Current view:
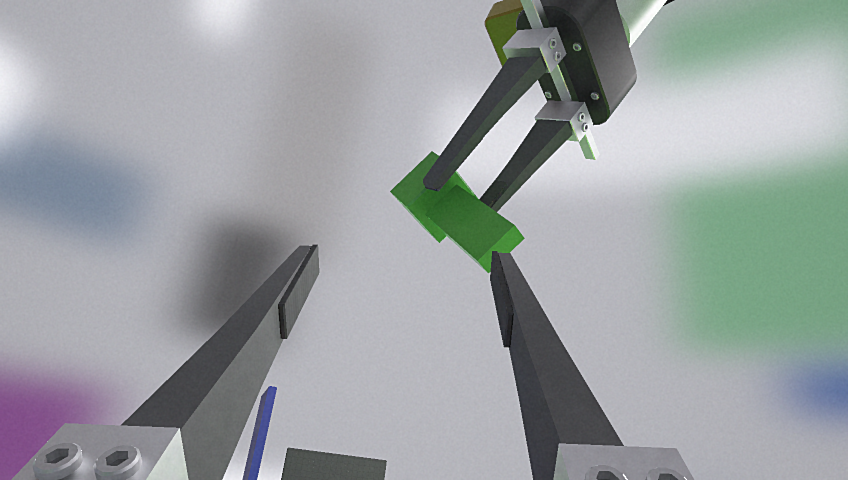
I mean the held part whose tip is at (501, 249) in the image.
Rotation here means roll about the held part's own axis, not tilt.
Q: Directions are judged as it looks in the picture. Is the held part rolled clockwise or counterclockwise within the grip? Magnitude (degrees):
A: 5 deg counterclockwise
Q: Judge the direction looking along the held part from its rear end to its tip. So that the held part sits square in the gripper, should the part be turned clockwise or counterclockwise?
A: counterclockwise
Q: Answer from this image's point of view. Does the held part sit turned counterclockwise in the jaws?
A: yes
